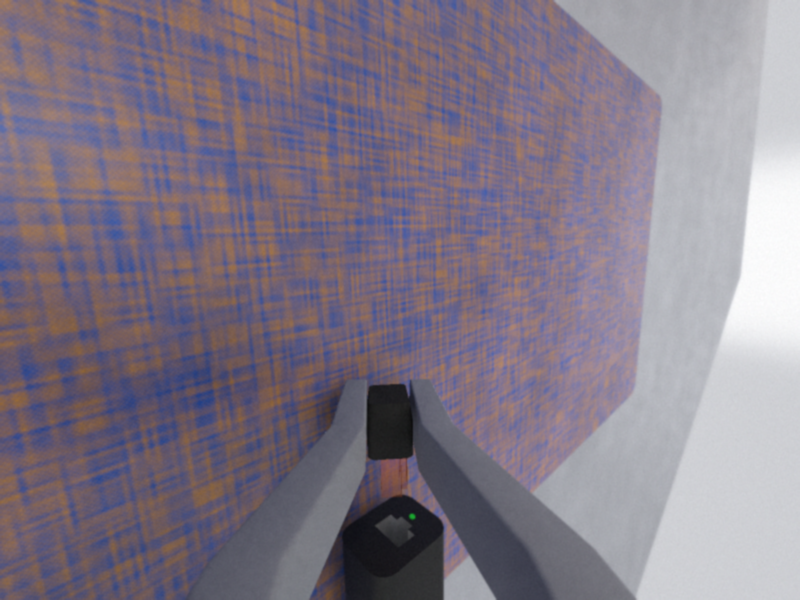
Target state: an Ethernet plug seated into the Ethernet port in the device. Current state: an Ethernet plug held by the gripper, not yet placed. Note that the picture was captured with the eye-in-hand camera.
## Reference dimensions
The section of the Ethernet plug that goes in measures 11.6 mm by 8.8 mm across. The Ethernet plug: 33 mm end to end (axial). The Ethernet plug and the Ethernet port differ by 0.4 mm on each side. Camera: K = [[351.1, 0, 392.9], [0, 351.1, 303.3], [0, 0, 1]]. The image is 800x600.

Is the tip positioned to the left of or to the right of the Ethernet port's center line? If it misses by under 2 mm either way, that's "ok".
ok
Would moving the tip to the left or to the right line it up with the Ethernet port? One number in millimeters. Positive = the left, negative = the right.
-0.7
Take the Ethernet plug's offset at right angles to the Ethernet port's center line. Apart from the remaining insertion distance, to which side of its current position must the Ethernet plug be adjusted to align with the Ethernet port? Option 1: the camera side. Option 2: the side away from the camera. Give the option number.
1
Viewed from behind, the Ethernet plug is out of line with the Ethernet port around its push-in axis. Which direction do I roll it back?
Counterclockwise
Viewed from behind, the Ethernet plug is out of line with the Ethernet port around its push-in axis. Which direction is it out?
Clockwise
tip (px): (390,485)
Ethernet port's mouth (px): (394,530)
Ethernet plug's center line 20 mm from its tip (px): (389,431)
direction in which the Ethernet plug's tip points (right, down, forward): [0.03, 0.98, 0.17]
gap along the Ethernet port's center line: 16.9 mm
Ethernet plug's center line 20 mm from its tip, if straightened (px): (389,431)
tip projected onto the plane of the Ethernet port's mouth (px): (392,528)
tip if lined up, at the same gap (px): (393,486)
